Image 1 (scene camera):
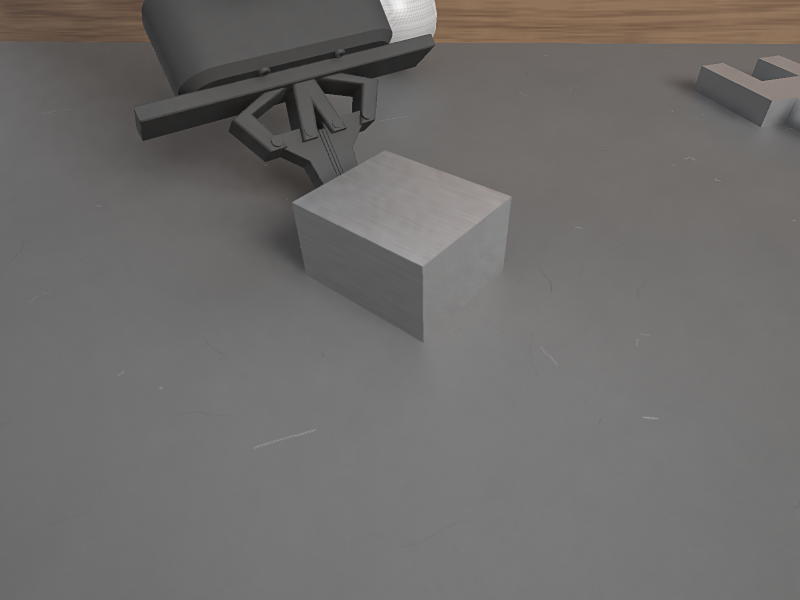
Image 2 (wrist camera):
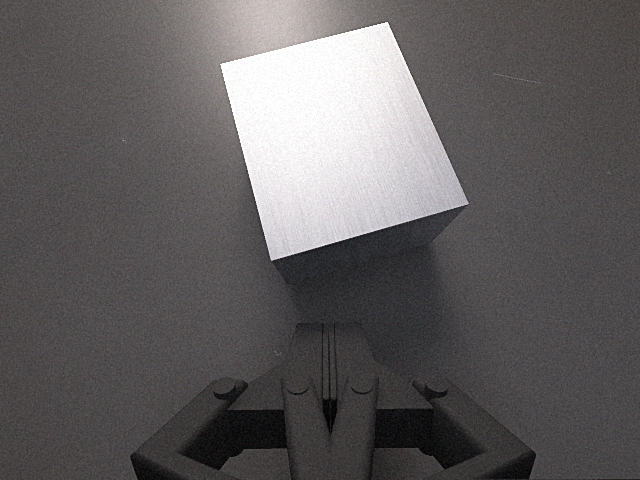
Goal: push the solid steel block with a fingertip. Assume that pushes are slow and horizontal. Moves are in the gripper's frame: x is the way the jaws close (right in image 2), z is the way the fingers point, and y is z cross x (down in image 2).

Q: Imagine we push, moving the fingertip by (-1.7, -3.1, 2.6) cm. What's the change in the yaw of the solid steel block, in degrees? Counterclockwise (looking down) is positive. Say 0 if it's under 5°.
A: -28
